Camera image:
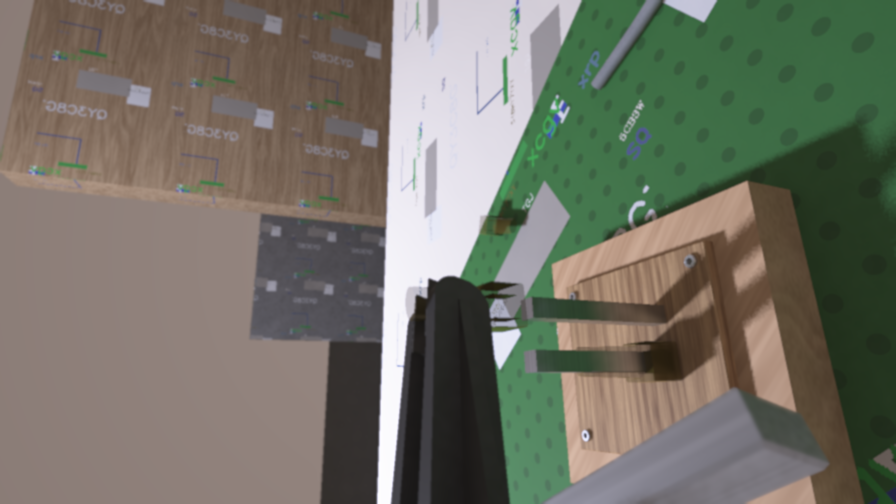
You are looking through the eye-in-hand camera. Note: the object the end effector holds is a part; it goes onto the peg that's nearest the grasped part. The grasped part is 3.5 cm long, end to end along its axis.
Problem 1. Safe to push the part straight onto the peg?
No. Swing the part's tail end 12° farther from the camera, pivoting on its leading end. Shift the part 1.2 mm farther from the camera. Then push it straight on.
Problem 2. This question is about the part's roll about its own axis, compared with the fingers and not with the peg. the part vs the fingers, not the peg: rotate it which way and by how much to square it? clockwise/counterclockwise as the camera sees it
counterclockwise, 25°
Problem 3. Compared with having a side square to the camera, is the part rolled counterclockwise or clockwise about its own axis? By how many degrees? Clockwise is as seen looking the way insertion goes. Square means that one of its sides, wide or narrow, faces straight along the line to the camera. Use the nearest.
Counterclockwise, 13°
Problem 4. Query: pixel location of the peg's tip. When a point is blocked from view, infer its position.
[526, 308]
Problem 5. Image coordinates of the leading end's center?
[511, 308]
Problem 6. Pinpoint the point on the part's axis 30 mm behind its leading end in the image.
[425, 304]
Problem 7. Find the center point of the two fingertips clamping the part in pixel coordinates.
[448, 296]
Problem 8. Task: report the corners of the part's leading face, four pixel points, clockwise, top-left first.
[495, 292], [524, 283], [529, 326], [500, 333]
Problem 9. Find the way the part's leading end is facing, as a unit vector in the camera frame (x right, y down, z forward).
[0.82, 0.10, 0.57]
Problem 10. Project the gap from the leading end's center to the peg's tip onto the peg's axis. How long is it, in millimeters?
5.8 mm
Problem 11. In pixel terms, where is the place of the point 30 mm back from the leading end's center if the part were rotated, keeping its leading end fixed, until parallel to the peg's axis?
[415, 303]
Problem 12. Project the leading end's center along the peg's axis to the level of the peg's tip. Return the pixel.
[528, 309]
